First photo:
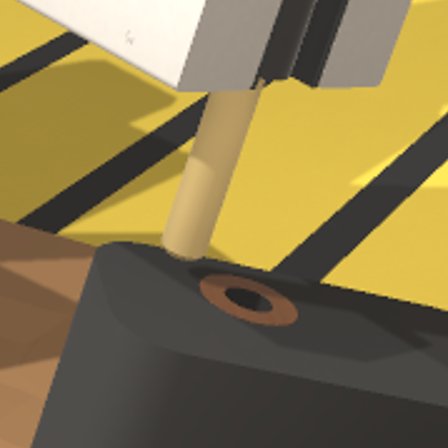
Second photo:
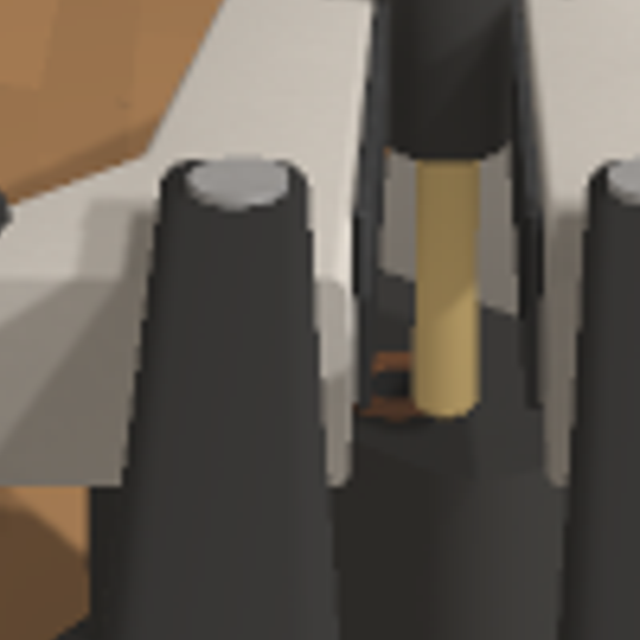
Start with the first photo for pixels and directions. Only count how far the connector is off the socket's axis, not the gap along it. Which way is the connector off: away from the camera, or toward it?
away
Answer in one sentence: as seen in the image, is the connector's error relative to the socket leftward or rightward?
Its error is leftward.
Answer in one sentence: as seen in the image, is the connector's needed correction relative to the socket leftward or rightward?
Its needed correction is rightward.
